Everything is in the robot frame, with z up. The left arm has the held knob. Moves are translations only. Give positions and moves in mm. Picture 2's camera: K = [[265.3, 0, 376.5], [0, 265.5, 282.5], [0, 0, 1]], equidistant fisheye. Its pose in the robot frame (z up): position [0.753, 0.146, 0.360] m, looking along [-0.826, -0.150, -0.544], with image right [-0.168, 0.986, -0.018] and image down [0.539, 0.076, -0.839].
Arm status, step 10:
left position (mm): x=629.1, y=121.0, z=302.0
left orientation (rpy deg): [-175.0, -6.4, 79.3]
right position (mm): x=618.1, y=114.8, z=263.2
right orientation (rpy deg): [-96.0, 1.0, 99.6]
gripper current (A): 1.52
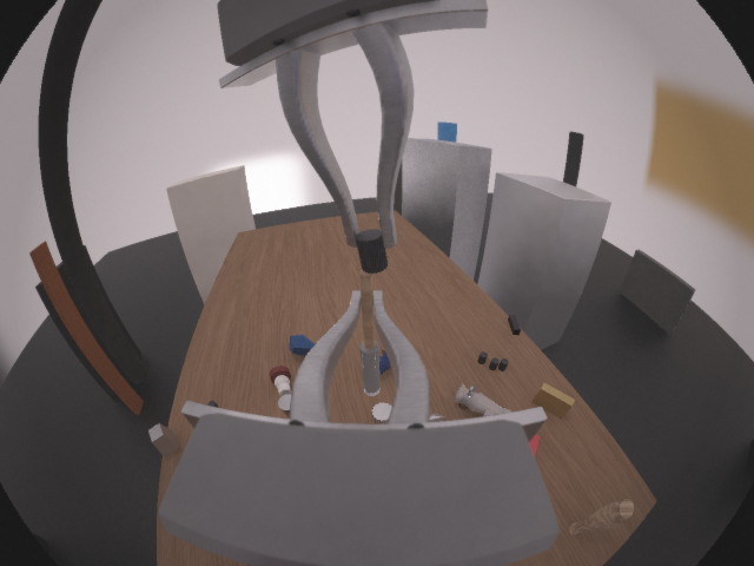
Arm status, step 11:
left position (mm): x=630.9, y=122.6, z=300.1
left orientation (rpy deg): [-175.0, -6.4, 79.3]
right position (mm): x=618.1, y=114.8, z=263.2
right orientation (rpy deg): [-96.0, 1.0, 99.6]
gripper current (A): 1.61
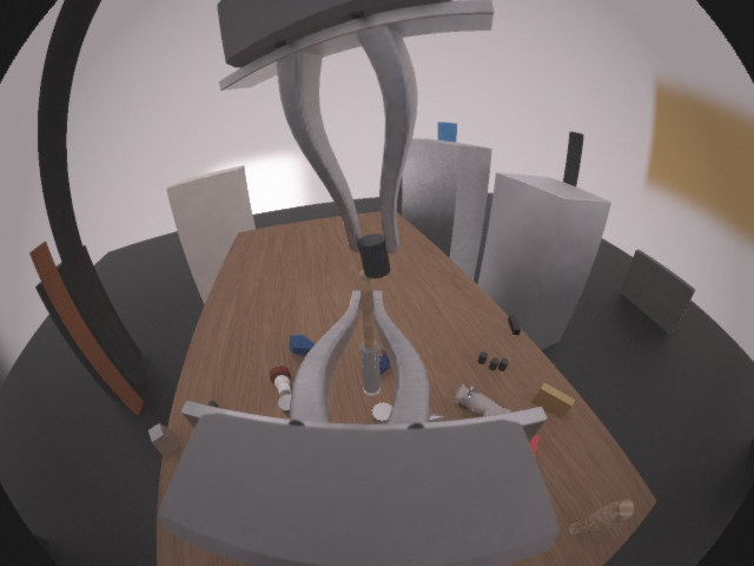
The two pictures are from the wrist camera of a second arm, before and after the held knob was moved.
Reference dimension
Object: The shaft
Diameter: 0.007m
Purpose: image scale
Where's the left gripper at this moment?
x=630.9, y=122.6, z=300.1
